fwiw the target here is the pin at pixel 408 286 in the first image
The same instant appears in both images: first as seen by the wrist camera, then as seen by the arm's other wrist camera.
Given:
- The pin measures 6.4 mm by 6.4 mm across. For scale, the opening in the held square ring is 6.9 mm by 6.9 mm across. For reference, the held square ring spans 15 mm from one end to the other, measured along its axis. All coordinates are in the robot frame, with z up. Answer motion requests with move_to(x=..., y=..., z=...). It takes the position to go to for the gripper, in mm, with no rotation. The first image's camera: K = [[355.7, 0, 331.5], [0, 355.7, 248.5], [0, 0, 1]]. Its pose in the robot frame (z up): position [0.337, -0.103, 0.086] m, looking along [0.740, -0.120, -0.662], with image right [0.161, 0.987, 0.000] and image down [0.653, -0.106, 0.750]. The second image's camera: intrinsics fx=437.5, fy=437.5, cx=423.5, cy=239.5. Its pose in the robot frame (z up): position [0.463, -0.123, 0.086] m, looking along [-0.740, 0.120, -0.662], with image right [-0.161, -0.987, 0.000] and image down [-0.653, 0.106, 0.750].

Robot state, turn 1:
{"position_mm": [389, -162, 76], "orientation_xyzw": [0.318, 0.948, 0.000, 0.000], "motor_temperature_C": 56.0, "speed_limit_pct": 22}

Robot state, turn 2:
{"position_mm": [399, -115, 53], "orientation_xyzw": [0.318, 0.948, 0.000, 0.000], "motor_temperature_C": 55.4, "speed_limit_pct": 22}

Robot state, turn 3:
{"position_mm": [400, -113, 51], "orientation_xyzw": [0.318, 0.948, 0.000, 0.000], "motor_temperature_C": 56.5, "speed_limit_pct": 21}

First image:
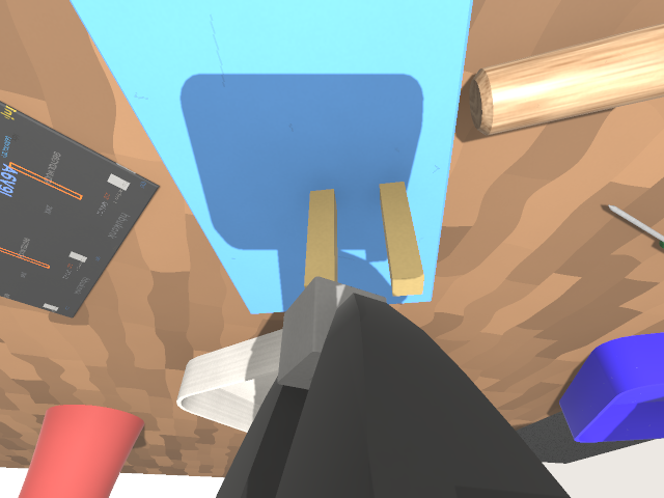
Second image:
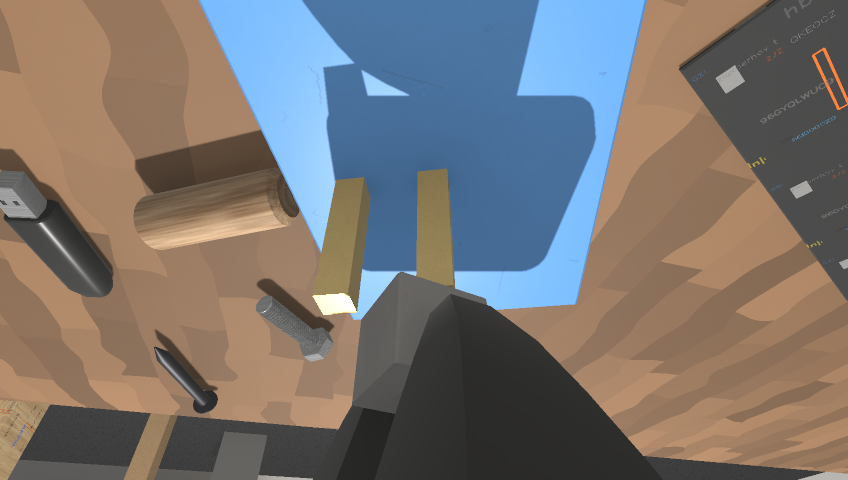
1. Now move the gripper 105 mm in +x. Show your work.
Now at [400, -113, 51]
Move by [105, 0, 0]
x: 400 + 105 = 505
y: -113 + 0 = -113
z: 51 + 0 = 51
Answer: move_to(x=505, y=-113, z=51)
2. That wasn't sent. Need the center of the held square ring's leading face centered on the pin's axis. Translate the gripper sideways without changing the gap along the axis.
move_to(x=400, y=-97, z=51)
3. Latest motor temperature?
56.5 C
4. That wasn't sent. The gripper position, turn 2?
[399, -115, 53]
